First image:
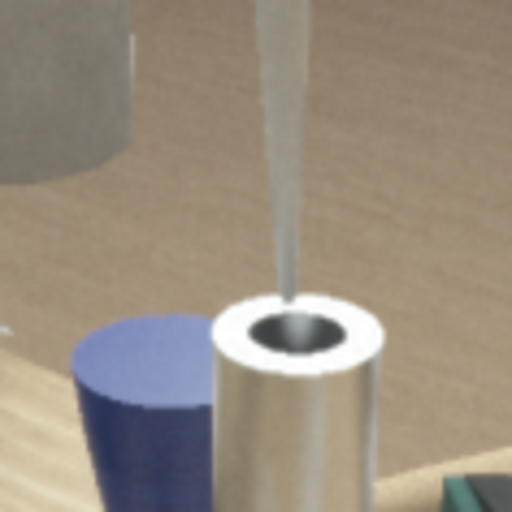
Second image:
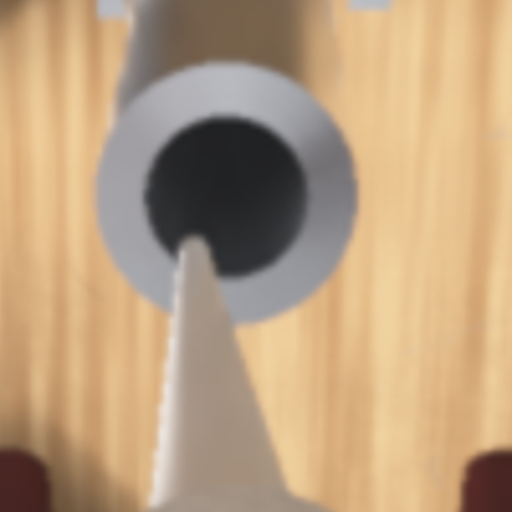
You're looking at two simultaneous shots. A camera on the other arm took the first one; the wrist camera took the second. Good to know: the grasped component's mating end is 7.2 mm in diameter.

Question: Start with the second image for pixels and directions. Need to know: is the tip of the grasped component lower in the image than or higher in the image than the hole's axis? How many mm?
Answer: Lower, 2.4 mm
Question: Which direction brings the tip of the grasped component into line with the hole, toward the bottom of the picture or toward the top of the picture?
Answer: Up
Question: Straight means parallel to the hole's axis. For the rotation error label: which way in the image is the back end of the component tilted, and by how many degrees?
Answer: Right, 3°
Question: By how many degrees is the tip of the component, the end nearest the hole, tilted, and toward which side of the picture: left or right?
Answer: 3° to the left
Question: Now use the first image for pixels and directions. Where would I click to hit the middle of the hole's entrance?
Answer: (297, 332)
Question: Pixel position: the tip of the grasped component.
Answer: (287, 302)
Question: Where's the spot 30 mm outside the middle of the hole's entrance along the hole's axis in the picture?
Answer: (305, 3)
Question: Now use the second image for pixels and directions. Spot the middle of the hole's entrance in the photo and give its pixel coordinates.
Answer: (226, 198)
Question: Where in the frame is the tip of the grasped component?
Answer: (193, 250)
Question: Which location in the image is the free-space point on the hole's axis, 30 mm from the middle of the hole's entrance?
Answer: (219, 368)
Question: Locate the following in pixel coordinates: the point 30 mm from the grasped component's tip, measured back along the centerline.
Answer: (213, 434)
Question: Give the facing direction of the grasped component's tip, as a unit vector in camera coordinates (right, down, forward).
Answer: [-0.05, -0.47, 0.88]
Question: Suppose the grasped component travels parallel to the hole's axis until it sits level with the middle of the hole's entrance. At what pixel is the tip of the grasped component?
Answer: (194, 242)
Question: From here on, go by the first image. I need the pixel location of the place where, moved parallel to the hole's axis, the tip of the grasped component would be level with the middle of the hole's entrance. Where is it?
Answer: (287, 317)
